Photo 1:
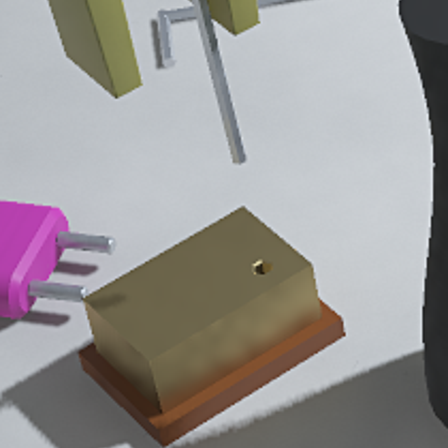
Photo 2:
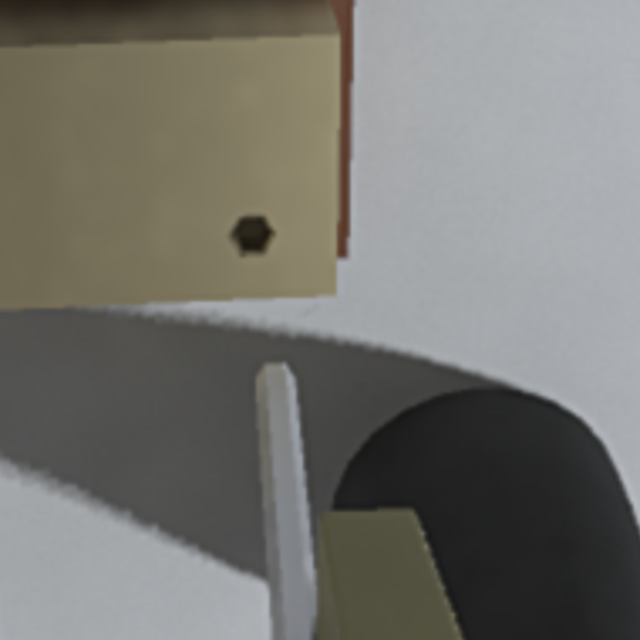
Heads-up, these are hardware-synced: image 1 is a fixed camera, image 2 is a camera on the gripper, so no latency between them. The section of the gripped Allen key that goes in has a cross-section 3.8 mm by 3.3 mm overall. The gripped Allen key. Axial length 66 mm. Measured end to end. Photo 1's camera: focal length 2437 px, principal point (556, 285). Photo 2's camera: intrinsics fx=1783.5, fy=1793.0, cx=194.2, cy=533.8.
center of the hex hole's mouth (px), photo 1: (262, 267)
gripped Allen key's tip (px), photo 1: (239, 160)
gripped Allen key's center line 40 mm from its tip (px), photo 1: (207, 30)
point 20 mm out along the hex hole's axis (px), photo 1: (250, 207)
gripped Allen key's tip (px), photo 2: (274, 378)
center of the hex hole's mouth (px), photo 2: (252, 236)
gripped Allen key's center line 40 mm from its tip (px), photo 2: (294, 616)
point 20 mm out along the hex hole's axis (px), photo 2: (264, 312)
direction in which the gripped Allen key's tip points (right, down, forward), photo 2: [0.00, -0.54, 0.84]
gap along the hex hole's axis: 35.0 mm
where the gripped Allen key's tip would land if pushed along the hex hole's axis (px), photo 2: (251, 234)
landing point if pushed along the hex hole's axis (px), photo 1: (262, 266)
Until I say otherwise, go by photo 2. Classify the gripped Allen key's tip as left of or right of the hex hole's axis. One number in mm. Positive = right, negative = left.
0.0
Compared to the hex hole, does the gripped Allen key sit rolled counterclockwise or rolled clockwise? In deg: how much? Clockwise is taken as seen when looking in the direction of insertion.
clockwise, 1 degree
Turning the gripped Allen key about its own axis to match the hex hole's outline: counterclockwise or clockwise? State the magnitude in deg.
counterclockwise, 1 degree
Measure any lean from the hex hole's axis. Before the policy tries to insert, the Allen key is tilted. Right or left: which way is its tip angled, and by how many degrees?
Right, 2 degrees
